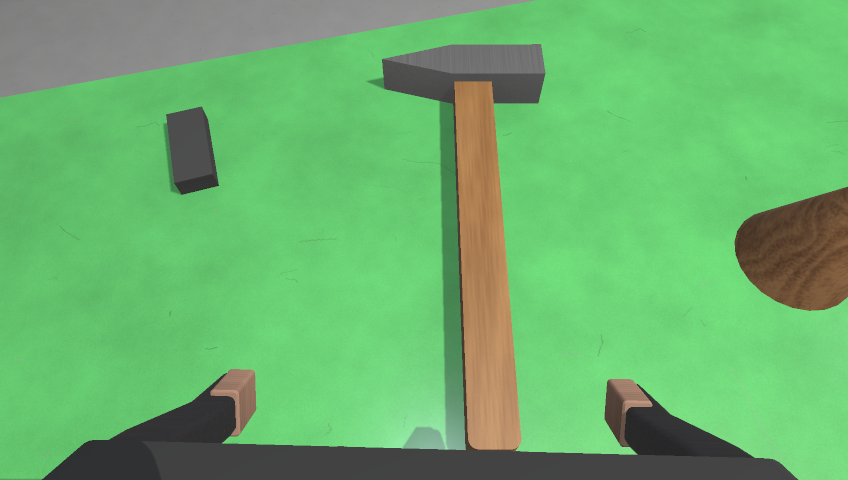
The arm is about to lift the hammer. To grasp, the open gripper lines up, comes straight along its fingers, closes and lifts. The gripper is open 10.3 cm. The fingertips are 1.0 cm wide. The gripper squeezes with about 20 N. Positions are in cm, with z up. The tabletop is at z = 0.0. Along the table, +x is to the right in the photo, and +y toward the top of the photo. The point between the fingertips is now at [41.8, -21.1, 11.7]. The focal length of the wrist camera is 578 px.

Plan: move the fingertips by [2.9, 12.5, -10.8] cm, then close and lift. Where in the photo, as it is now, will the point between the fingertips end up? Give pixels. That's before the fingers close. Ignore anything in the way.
[479, 226]

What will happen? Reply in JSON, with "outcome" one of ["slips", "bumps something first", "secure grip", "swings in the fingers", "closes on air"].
{"outcome": "swings in the fingers"}
